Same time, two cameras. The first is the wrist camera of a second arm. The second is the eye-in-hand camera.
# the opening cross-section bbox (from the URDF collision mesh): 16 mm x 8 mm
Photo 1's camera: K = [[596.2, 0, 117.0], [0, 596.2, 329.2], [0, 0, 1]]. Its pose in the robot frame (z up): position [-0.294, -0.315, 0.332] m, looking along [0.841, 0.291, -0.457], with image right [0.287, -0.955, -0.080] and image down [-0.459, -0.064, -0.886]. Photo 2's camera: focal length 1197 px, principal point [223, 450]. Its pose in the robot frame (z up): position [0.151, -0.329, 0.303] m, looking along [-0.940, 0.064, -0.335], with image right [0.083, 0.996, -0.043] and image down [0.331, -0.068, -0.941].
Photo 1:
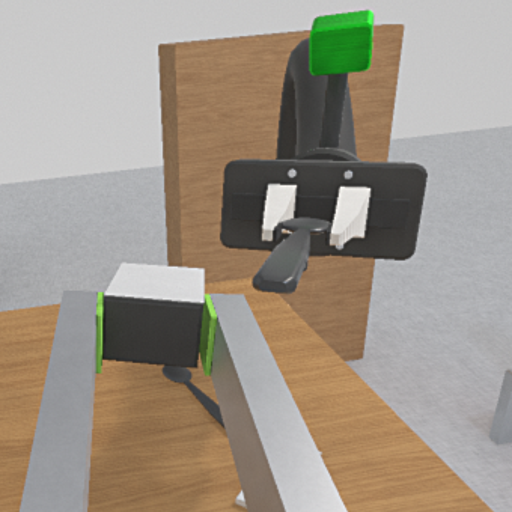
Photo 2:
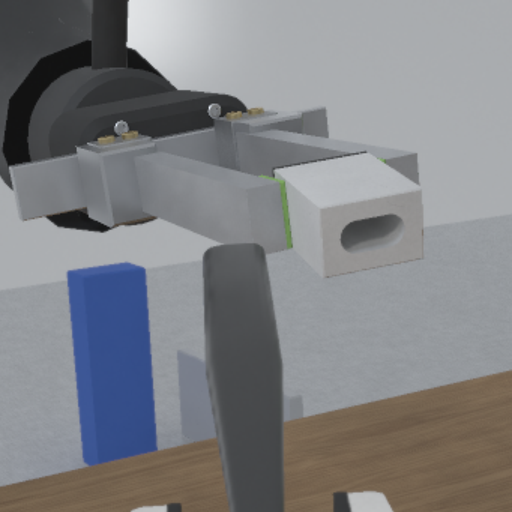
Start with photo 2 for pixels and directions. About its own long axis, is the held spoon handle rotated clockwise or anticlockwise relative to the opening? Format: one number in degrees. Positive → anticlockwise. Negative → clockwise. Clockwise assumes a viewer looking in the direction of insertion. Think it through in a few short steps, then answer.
Across its leading end, its midline runs from [215, 252] to [252, 249]
Matched to the opening, that would run from [215, 253] to [252, 249]
So it's rolled about 2° clockwise
Answer: -2

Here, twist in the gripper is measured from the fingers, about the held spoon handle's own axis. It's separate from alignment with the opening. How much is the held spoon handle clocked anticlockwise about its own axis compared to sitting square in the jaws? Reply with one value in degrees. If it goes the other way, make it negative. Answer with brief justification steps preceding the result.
Across its leading end, its midline runs from [215, 252] to [252, 249]
Square in the fingers, that would run from [215, 252] to [252, 250]
So it's rolled about 1° anticlockwise
Answer: 1

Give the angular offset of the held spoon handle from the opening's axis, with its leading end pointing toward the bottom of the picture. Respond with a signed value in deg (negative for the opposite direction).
-2

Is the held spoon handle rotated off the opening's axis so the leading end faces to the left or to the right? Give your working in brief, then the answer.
Leading end at [233, 251]
50 mm back along its center line: [242, 344]
If it were straight, that would be at [300, 330]
The difference has a component of 56.7 px to the left
At about 5.09 px/mm, that's 56.7 / 5.09 = 11.1 mm
Its rear end leans asin(11.1 / 50) = 13° that way, so its leading end points to the right
Answer: Right

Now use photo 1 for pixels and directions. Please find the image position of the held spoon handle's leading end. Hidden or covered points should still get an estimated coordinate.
[272, 286]

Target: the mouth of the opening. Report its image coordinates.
[161, 292]

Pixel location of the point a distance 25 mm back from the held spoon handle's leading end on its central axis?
[281, 270]

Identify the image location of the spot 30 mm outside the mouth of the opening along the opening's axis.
[166, 269]

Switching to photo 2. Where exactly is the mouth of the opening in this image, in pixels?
[372, 233]

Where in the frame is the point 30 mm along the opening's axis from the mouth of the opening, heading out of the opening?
[422, 274]

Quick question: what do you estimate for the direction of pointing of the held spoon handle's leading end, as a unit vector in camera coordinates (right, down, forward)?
[-0.02, -0.50, 0.87]

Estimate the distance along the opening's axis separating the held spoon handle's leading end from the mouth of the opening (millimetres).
3.8

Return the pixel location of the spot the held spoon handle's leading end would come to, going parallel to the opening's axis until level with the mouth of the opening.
[229, 246]

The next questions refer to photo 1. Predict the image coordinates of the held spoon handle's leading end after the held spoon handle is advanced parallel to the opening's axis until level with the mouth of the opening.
[273, 290]

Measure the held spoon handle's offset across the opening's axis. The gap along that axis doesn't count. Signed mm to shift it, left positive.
34.7 mm
